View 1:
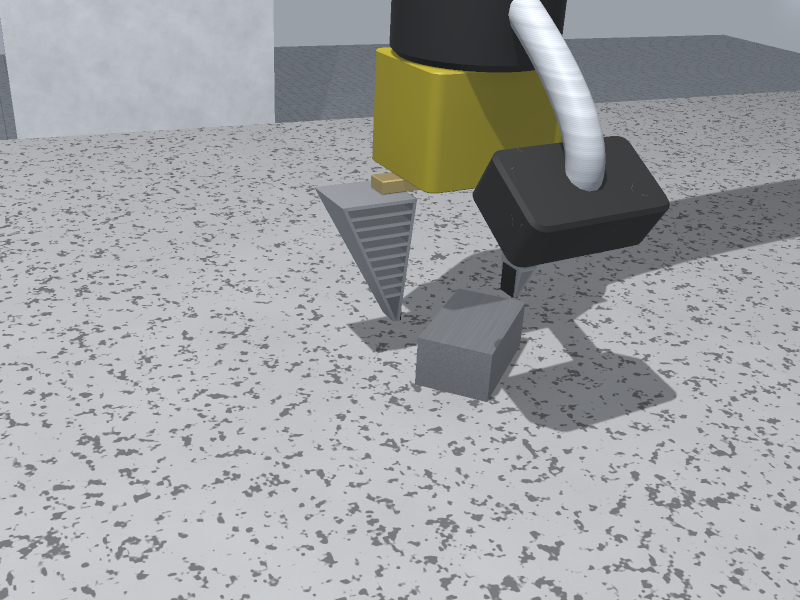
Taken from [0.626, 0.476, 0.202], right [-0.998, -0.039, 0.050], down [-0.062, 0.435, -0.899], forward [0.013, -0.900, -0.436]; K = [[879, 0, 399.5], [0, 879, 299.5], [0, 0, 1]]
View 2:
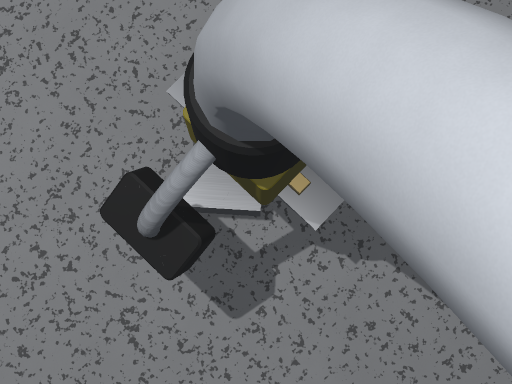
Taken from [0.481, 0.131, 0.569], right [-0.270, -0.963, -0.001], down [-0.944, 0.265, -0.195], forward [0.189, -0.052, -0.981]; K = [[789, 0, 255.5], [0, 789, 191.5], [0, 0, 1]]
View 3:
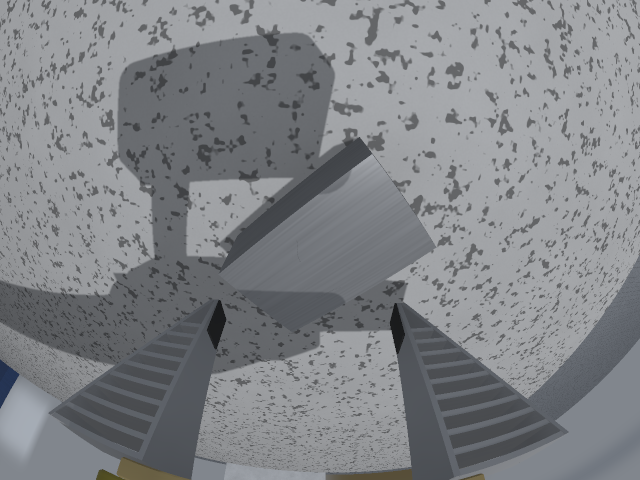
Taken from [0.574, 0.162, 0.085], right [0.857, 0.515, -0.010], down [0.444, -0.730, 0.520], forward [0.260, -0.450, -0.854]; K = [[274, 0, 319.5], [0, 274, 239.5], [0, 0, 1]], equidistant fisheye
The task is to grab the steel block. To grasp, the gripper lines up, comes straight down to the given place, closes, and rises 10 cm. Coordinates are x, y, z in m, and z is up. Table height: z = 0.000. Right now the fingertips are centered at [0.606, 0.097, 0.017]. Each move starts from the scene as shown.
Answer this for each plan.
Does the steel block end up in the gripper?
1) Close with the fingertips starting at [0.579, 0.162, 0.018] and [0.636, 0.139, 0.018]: Yes
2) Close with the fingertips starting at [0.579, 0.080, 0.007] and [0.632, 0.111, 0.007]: No
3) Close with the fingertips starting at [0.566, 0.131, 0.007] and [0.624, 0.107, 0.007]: Yes
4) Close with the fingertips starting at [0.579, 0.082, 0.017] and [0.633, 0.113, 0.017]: No
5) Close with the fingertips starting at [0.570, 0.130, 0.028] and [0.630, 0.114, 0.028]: No
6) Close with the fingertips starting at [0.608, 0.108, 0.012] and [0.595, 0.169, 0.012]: No
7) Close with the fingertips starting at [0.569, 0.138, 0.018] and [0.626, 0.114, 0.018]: Yes
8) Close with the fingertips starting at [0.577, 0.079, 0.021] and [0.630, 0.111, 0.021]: No
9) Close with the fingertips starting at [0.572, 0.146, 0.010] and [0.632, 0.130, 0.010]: Yes
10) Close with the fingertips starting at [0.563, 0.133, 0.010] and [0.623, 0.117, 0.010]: Yes
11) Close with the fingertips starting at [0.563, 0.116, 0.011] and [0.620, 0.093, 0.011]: Yes
